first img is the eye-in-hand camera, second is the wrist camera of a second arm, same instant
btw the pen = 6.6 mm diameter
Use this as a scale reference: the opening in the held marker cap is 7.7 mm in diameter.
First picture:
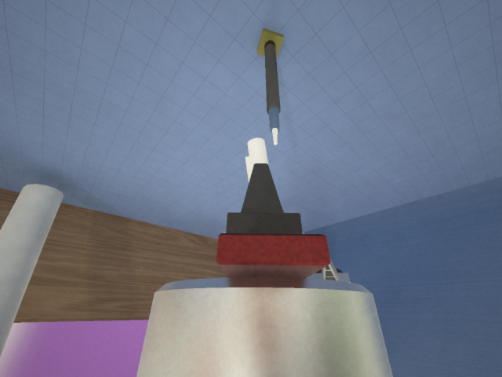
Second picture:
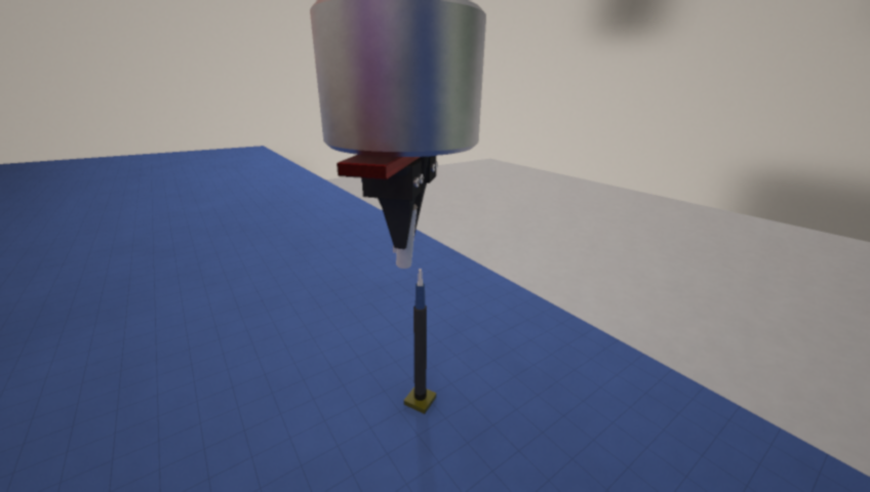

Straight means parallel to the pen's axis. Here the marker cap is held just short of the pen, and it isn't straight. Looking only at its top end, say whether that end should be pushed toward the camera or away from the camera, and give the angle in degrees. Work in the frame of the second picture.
Away from the camera, 14°
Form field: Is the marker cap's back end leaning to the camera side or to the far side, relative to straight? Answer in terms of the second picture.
The back end leans 14° to the camera side.
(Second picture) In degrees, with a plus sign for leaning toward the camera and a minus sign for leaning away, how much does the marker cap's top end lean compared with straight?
+14°
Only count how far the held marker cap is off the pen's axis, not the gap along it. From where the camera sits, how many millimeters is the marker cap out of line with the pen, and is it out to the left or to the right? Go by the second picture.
10.3 mm, to the left
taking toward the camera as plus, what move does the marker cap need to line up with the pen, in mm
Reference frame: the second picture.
+5.6 mm
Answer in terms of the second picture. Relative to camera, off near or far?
Far
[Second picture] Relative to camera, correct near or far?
Near
